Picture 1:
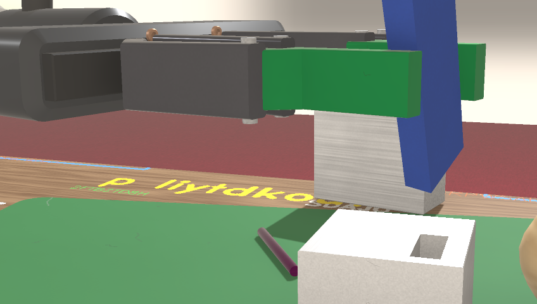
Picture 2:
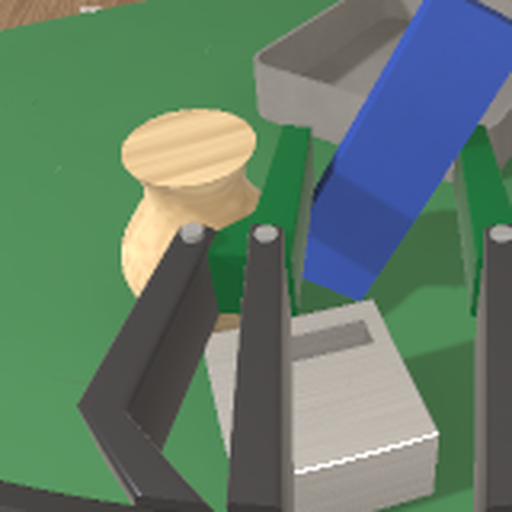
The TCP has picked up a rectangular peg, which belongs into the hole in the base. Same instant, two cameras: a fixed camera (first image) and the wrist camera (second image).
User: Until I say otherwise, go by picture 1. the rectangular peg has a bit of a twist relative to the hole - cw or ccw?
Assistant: cw
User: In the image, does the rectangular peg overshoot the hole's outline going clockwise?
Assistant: Yes.
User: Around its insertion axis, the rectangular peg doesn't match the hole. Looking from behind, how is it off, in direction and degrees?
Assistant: Clockwise by 19°
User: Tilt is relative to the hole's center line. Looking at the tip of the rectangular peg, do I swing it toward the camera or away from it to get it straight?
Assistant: Toward
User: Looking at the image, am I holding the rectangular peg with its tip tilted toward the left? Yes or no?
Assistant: No
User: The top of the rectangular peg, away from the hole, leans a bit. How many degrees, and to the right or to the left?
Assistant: 5° to the left
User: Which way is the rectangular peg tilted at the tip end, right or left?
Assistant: Right
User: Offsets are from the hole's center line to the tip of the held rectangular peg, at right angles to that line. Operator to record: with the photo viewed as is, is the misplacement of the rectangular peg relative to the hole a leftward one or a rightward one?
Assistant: Rightward
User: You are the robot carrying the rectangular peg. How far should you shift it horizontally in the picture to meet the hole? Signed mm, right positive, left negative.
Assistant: -0.8 mm
